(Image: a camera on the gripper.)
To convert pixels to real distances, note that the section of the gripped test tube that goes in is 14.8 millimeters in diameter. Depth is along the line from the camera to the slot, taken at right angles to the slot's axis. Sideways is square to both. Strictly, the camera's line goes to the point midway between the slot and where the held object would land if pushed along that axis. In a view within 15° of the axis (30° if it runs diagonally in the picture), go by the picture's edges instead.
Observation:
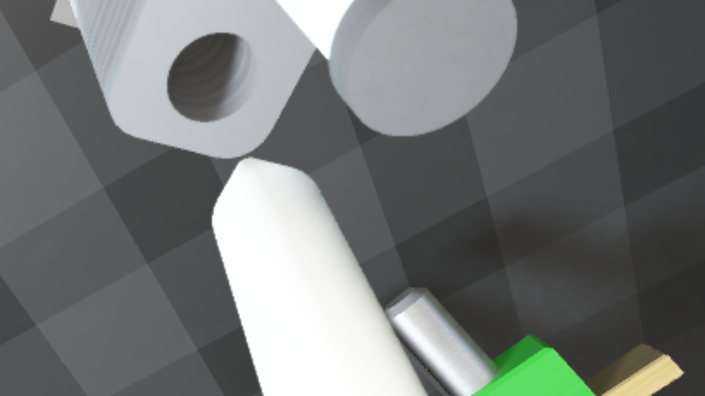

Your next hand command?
Swing the gripped test tube's tail end 3° to the right and 6° further from the camera, pivoting on its tip. Shift the gripped test tube 2.1 mm to the right and 3.7 mm nearer to the camera. Then slide it straight in.

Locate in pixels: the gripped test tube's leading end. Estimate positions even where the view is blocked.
[248, 169]

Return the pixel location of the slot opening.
[213, 78]

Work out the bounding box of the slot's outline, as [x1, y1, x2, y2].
[166, 32, 259, 121]

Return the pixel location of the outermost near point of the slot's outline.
[192, 41]

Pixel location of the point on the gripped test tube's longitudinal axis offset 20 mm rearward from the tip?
[278, 240]

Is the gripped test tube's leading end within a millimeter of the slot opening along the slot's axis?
No

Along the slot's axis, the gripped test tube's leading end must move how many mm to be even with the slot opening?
21.6 mm

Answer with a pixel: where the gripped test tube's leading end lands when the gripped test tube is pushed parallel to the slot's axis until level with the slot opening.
[211, 103]

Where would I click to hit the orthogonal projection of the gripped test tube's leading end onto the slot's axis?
[251, 143]
